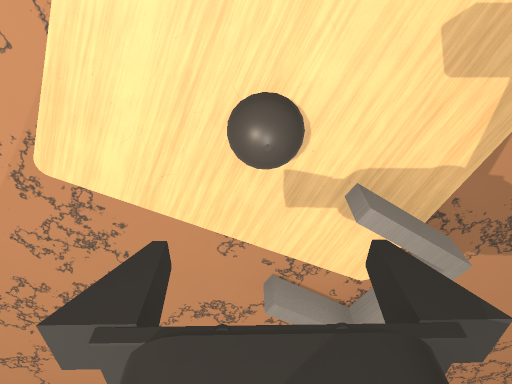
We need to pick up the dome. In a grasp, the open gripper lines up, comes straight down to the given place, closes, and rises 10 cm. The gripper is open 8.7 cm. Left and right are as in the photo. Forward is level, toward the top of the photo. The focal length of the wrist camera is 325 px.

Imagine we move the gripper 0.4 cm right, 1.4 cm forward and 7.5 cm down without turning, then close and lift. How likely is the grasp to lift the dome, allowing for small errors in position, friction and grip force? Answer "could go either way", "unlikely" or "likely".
unlikely

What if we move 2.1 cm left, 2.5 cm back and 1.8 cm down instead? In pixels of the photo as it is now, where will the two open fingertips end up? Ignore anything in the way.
(143, 266) and (309, 264)

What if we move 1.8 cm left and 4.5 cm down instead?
(151, 196) and (310, 196)

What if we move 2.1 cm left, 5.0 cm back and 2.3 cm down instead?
(153, 289) and (304, 287)

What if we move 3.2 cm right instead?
(243, 252) and (439, 250)
